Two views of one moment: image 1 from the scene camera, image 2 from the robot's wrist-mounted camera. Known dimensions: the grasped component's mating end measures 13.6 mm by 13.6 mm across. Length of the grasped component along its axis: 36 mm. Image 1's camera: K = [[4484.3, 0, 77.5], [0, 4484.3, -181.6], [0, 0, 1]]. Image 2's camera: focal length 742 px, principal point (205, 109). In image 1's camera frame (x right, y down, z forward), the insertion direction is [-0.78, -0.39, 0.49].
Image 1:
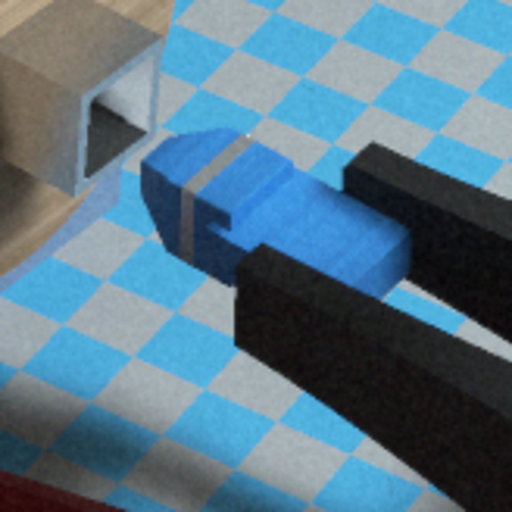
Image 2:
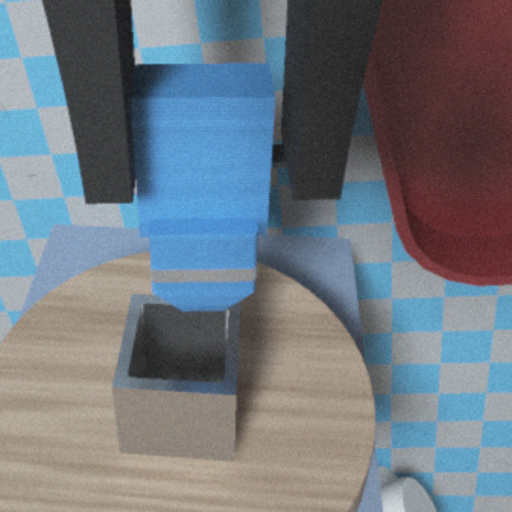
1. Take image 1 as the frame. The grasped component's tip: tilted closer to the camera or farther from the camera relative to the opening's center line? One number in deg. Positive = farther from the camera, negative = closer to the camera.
0
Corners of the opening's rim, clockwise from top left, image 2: (141, 303), (228, 307), (223, 383), (126, 377)
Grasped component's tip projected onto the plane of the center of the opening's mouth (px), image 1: (102, 136)

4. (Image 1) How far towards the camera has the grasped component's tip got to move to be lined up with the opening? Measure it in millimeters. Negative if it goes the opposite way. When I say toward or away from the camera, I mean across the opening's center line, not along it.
-1

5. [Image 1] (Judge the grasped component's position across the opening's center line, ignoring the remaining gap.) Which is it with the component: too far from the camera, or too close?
Too close to the camera, 1 mm.
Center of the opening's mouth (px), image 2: (180, 340)
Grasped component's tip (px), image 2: (202, 294)
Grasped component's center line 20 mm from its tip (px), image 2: (202, 187)
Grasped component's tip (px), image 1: (154, 165)
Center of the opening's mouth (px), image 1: (119, 117)
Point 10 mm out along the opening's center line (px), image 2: (178, 294)

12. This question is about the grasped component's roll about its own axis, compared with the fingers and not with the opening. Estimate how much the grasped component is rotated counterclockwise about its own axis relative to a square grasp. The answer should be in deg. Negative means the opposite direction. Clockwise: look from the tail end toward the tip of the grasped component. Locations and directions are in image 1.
0
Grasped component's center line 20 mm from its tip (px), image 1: (273, 231)
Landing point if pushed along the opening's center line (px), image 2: (203, 335)

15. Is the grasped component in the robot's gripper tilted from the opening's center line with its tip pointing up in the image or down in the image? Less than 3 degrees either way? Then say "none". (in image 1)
none
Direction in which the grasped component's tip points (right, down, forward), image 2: [0.00, 0.83, 0.55]

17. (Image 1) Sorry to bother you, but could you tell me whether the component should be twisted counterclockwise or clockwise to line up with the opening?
Clockwise

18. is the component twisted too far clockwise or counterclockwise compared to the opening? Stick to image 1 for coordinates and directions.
counterclockwise
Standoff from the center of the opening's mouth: 9 mm
